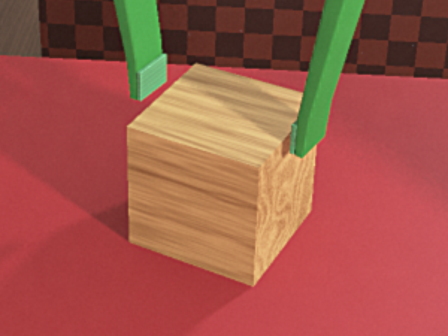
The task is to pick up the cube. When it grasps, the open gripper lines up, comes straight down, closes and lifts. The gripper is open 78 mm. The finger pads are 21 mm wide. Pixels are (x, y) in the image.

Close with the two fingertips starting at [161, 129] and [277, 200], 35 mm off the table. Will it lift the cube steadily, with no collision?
No
